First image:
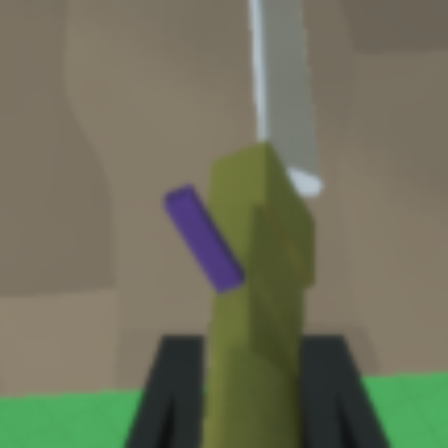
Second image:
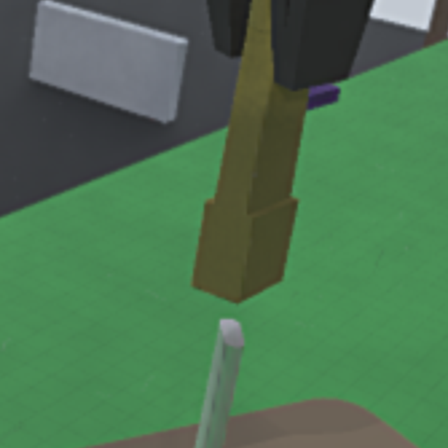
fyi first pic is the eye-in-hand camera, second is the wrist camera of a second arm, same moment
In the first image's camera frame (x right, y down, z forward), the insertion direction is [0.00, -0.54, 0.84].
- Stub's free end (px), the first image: (290, 178)
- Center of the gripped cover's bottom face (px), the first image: (263, 191)
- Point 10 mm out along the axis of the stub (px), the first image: (295, 240)
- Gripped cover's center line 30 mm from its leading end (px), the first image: (254, 403)
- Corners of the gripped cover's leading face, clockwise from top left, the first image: (209, 160), (268, 136), (316, 220), (258, 243)
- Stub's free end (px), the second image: (232, 332)
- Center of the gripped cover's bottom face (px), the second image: (237, 284)
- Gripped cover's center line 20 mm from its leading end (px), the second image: (269, 112)
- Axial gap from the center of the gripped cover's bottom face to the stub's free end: 4.3 mm
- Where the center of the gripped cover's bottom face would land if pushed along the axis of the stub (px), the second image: (230, 318)
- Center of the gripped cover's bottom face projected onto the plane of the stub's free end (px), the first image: (261, 165)

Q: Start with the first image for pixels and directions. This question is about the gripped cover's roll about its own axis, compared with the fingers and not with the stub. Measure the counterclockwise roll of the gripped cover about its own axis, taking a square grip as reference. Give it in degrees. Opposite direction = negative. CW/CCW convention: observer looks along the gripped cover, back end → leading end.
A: 27

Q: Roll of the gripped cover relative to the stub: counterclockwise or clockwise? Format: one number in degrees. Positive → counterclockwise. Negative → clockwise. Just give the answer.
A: -36

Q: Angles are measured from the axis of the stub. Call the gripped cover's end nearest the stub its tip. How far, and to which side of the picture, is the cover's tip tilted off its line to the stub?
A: 3° to the right

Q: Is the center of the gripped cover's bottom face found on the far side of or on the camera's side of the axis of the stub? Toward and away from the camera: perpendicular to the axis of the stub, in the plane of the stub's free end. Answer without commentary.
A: Camera's side

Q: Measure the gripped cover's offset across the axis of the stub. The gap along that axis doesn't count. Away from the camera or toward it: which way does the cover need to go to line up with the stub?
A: away

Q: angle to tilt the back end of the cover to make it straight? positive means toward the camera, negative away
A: -2°

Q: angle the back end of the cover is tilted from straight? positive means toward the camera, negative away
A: +2°
